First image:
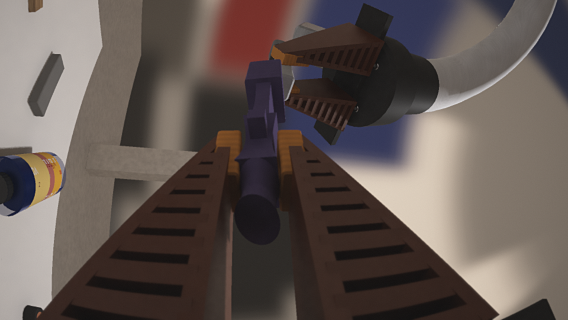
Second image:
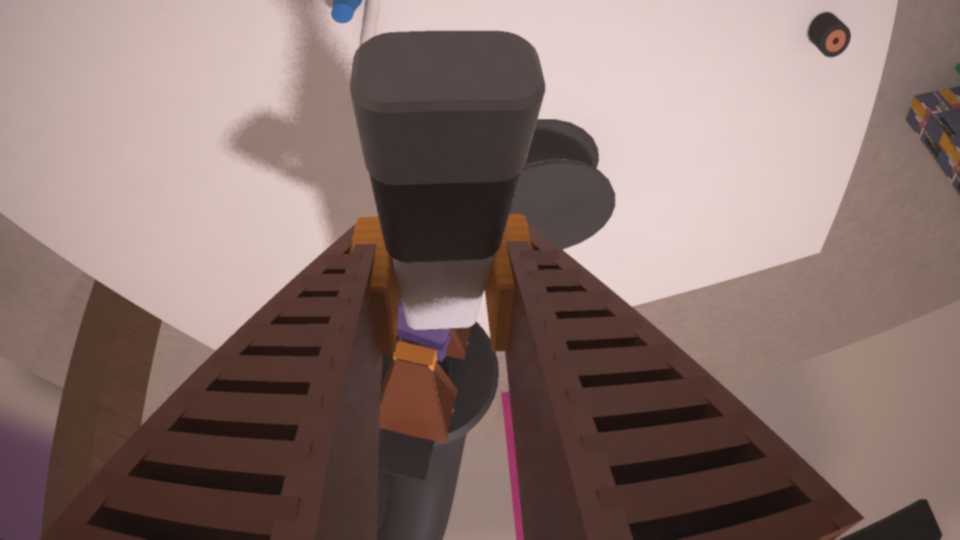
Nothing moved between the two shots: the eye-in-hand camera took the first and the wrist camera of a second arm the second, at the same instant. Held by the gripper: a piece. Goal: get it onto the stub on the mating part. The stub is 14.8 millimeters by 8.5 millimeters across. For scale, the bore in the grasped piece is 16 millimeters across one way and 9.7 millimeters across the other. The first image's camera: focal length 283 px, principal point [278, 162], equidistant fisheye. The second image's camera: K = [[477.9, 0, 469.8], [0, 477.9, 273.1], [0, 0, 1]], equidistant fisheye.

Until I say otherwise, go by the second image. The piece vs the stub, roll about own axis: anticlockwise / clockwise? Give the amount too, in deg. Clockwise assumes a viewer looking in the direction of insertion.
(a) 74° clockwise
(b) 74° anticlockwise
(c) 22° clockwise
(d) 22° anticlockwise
d

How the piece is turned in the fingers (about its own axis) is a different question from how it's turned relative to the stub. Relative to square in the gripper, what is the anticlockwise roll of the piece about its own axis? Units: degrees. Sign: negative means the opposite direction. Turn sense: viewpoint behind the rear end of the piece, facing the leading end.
7

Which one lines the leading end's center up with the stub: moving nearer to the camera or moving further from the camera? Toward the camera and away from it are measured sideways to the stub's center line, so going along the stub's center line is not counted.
nearer

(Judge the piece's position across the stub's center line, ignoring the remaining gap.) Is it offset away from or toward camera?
Away

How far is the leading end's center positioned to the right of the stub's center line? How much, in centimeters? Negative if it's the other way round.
-0.52

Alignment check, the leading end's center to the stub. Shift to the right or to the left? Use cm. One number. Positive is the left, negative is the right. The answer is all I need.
-0.52

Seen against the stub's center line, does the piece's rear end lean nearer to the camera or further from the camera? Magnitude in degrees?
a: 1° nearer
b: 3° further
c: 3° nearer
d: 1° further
b

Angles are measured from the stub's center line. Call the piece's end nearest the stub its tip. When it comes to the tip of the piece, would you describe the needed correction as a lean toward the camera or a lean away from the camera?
Away
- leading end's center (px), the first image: [267, 80]
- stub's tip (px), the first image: [283, 88]
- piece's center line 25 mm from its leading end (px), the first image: [265, 105]
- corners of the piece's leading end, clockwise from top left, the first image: [249, 61], [280, 58], [284, 99], [254, 101]
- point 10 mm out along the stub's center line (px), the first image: [285, 97]
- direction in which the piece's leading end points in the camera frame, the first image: [0.00, -0.62, 0.78]
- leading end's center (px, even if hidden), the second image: [415, 281]
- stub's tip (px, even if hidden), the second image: [440, 310]
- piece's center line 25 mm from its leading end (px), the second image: [419, 309]
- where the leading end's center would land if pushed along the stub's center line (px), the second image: [413, 266]
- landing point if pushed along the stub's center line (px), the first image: [267, 73]

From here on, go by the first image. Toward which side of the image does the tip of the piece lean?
Right
